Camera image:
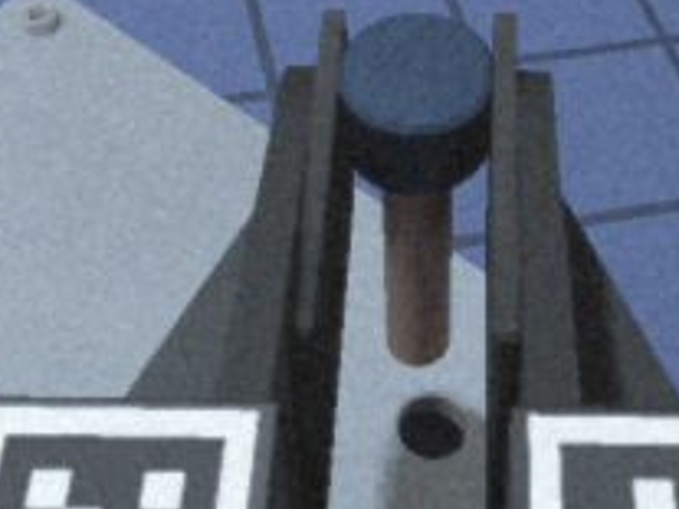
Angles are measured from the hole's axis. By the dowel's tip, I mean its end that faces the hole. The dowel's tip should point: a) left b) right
a

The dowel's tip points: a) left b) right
b

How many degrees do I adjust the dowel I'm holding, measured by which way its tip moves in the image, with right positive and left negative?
-5°

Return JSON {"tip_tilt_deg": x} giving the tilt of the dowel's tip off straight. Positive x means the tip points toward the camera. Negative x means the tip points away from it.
{"tip_tilt_deg": -5}

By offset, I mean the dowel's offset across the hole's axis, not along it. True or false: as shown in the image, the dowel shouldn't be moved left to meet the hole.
True

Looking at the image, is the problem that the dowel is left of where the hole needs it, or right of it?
It's left of it.
